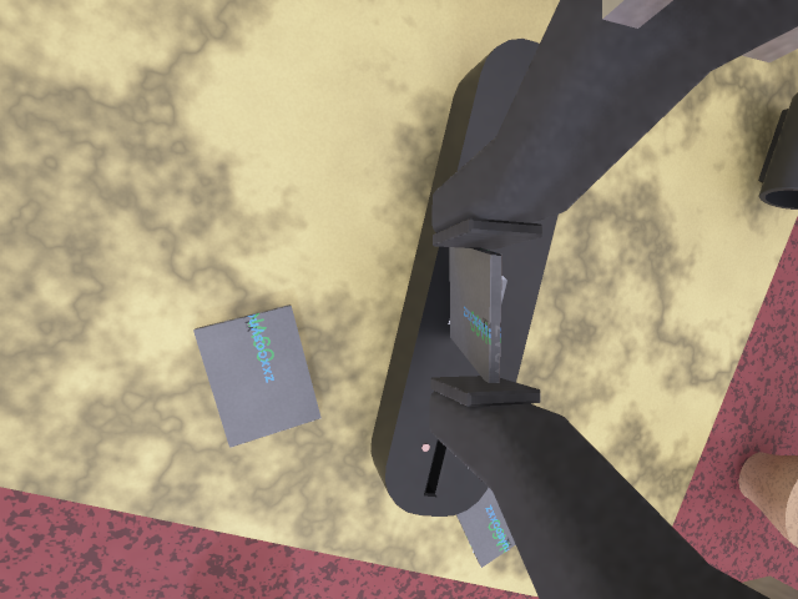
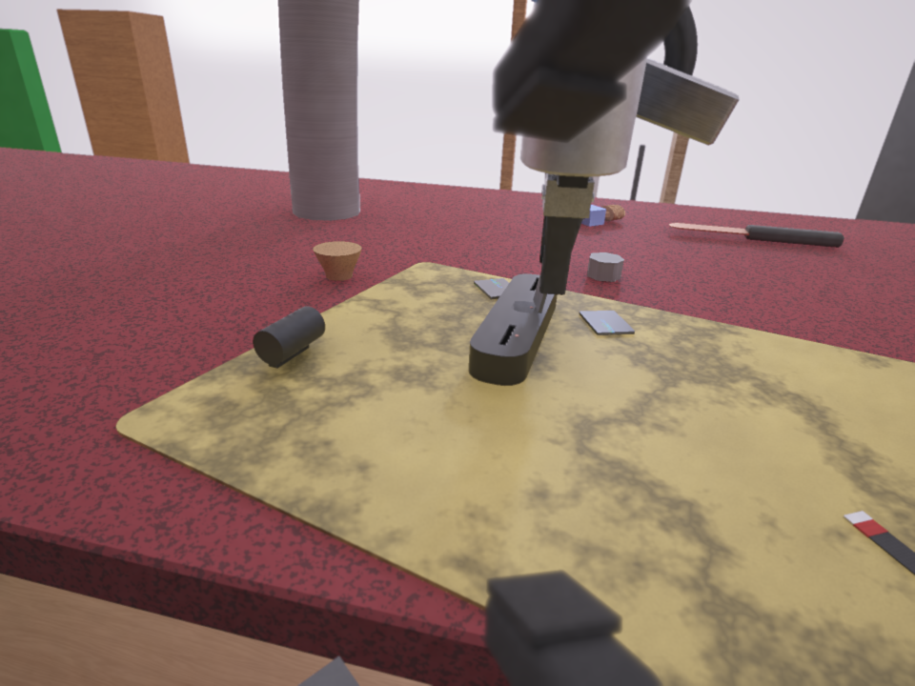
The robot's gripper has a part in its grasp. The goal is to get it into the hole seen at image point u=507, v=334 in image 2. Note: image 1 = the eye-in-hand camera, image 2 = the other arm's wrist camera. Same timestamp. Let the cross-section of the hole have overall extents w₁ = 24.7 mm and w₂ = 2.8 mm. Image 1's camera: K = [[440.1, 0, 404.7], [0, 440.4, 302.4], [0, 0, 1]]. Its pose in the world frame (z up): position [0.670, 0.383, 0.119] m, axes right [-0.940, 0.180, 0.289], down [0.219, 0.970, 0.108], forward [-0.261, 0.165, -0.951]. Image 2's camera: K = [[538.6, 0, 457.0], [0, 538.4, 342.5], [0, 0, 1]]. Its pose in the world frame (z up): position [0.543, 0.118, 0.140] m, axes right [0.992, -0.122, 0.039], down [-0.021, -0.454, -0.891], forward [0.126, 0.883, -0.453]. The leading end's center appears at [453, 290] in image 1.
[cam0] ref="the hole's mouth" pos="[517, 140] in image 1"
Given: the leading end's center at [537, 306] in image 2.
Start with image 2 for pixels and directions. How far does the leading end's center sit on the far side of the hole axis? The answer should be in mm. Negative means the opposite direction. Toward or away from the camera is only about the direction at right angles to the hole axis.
38.6
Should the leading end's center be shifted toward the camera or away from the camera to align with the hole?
toward
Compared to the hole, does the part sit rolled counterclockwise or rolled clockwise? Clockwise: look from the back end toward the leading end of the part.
counterclockwise
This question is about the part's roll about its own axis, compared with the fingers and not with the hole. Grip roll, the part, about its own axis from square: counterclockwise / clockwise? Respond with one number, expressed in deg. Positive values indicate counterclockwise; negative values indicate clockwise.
4
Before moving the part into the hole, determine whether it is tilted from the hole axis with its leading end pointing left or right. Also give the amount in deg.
left, 9°
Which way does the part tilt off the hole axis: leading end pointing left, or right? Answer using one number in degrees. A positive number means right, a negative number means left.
-9
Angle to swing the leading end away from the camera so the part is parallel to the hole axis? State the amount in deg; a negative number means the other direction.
6
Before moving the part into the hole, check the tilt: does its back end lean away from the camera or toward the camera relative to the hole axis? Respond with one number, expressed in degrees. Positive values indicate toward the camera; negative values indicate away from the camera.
-6
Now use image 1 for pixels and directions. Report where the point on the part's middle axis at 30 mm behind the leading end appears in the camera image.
[492, 319]
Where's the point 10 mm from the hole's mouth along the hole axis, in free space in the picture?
[541, 130]
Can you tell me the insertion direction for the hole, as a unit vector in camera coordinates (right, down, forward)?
[-0.29, -0.11, 0.95]
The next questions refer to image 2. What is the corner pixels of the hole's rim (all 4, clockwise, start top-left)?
[510, 324], [515, 325], [505, 344], [499, 344]
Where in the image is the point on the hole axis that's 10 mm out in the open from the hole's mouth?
[509, 317]
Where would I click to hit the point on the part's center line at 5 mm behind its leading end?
[539, 298]
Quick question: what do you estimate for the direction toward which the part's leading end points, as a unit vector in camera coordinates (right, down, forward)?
[-0.21, 0.91, 0.37]
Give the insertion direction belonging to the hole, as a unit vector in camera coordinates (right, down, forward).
[-0.04, 0.89, 0.45]
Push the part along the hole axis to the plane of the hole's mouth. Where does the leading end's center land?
[536, 308]
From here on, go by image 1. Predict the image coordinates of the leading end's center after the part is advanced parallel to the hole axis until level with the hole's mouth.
[451, 289]
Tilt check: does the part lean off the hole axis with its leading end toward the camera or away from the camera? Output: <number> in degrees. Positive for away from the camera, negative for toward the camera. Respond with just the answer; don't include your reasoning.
10
